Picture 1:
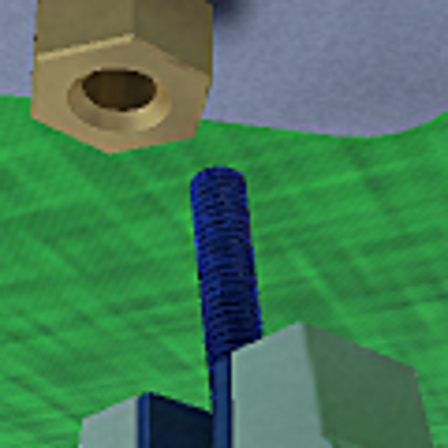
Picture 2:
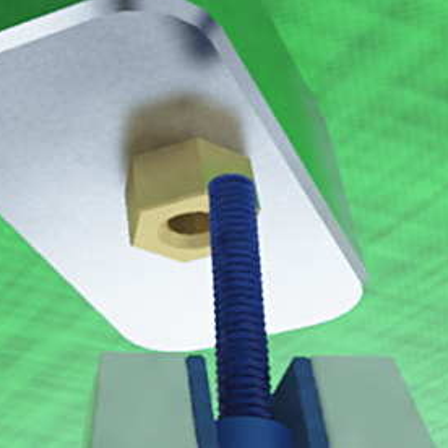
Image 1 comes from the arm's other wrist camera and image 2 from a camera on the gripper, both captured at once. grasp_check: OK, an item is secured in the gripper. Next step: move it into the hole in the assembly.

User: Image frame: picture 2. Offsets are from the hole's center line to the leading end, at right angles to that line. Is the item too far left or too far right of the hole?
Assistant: right
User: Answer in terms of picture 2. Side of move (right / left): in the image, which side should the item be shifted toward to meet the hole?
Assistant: Left
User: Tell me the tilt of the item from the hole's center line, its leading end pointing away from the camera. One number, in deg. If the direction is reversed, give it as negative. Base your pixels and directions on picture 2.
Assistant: 3
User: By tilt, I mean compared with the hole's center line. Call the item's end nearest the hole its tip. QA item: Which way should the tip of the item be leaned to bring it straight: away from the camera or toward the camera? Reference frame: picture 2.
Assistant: The tip should be leaned 3° toward the camera.
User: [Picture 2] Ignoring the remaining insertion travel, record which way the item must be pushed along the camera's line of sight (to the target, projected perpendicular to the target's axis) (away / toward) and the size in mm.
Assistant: Away, 13 mm
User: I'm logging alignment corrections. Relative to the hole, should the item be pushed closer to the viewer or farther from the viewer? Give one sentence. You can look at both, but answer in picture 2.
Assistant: It should be pushed farther from the viewer.
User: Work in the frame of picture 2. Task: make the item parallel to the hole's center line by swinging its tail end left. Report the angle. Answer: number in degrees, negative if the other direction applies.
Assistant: -6
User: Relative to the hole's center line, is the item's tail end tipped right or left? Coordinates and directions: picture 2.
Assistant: Left
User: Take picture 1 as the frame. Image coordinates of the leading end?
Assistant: (217, 182)
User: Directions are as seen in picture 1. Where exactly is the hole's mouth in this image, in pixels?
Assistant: (119, 101)
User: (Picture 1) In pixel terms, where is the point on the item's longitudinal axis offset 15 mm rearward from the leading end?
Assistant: (230, 306)
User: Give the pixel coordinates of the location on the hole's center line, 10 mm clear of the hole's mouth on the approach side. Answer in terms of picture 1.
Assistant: (116, 192)
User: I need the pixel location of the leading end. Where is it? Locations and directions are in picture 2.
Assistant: (231, 185)
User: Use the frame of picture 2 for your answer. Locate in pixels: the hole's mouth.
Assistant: (194, 230)
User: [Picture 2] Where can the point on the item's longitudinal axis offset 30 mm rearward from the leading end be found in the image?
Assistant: (245, 422)
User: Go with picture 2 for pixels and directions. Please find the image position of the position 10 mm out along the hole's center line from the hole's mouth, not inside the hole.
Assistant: (204, 298)
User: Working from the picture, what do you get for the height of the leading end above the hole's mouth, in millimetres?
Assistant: 2 mm
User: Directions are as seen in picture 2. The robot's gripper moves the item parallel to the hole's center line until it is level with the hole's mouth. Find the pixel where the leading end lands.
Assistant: (228, 172)
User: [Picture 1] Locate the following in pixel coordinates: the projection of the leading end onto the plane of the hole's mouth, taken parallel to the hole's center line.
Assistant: (217, 165)
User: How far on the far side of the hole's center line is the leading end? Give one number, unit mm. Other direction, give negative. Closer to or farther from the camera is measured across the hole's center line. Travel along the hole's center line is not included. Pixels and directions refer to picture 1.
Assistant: 11
